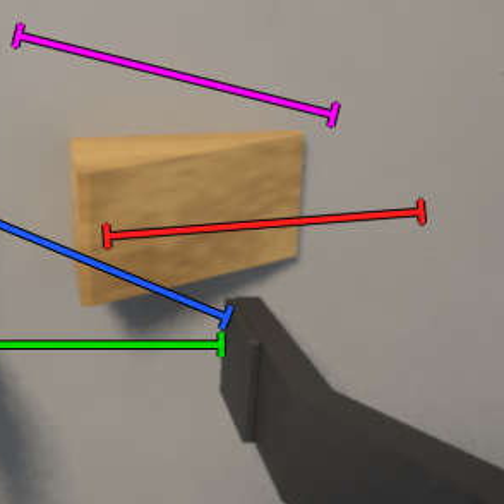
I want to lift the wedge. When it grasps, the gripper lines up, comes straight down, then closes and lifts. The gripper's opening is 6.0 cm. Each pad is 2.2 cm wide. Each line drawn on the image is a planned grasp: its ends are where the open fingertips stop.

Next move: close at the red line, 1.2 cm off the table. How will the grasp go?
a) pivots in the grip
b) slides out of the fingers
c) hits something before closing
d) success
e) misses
c
